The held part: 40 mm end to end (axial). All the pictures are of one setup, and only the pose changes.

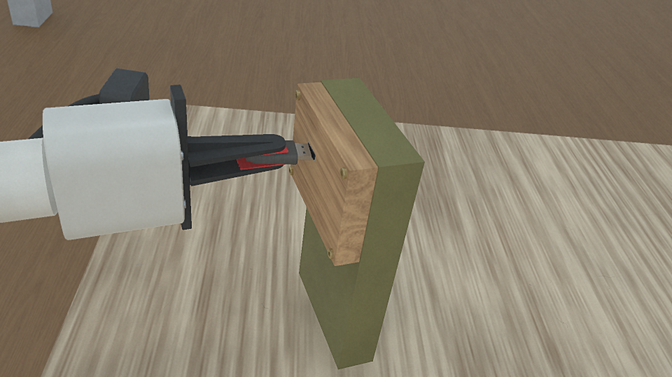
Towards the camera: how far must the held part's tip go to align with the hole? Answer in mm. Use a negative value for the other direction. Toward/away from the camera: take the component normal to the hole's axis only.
0.1

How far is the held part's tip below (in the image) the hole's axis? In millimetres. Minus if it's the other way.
0.3
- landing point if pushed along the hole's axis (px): (311, 152)
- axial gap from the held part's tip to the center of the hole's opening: 1.2 mm

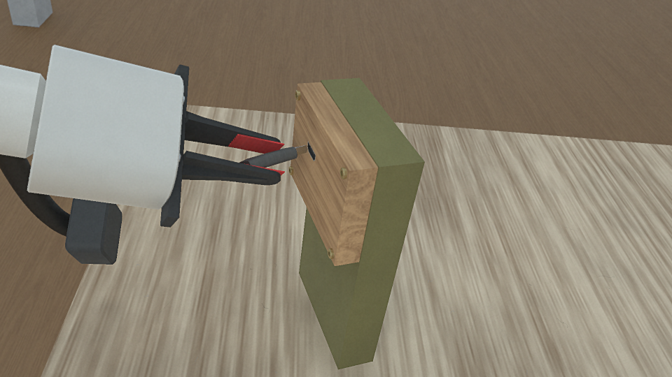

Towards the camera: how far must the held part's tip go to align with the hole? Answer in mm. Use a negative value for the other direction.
-4.2

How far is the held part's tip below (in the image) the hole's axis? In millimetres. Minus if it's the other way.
-2.1
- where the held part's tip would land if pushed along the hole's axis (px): (313, 148)
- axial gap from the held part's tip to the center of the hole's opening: 7.3 mm

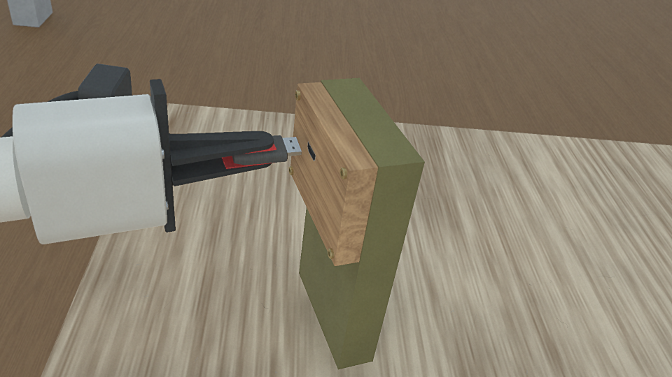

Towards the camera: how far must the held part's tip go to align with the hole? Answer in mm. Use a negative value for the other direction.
-13.5

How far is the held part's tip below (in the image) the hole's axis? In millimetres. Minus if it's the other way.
-3.9
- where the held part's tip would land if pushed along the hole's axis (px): (317, 145)
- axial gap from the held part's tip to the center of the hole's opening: 11.7 mm

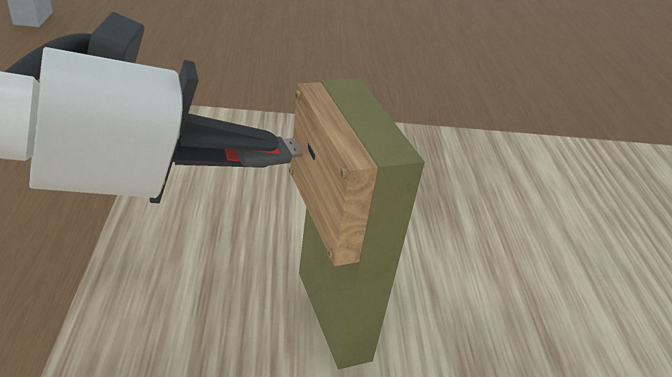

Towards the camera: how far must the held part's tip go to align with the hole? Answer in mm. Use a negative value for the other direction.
1.3

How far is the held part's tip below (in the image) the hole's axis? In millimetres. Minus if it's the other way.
-3.3
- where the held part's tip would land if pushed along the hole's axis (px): (310, 146)
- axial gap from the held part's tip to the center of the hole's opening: 8.2 mm

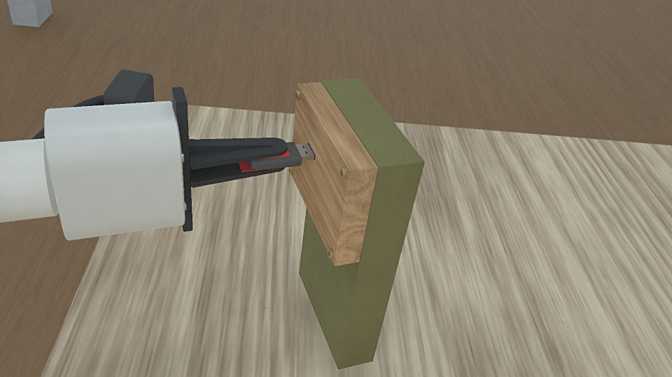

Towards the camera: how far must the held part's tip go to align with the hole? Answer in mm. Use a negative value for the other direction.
0.0

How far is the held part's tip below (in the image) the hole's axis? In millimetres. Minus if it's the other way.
0.0
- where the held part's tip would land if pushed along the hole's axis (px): (311, 152)
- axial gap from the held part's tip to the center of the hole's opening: 0.2 mm

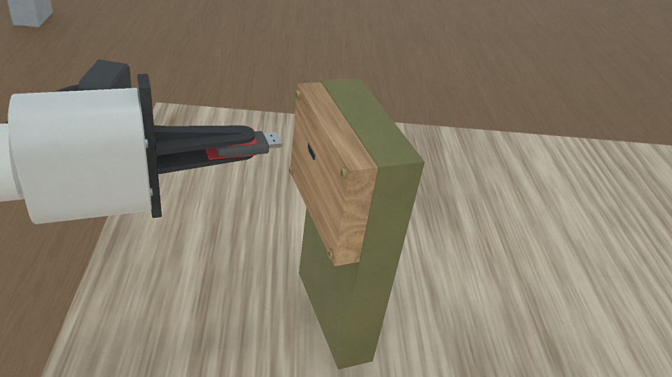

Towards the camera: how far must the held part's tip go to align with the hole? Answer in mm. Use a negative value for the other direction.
11.8

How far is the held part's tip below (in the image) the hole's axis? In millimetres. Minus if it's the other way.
-9.1
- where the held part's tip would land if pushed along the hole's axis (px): (304, 138)
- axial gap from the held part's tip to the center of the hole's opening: 16.8 mm

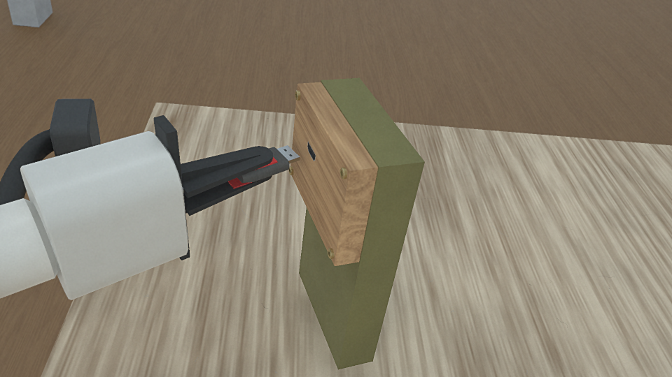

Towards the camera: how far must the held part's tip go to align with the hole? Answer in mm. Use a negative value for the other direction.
-0.3

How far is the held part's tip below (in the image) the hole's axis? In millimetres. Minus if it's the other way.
-0.1
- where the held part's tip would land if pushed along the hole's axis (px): (311, 151)
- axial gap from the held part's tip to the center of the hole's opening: 11.5 mm

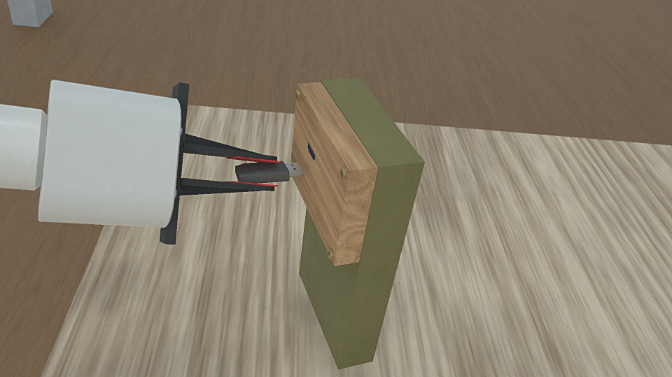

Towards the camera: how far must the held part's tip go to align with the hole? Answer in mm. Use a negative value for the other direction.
6.1

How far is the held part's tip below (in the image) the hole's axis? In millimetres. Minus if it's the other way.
10.4
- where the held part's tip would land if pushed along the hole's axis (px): (310, 168)
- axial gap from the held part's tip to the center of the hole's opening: 6.9 mm
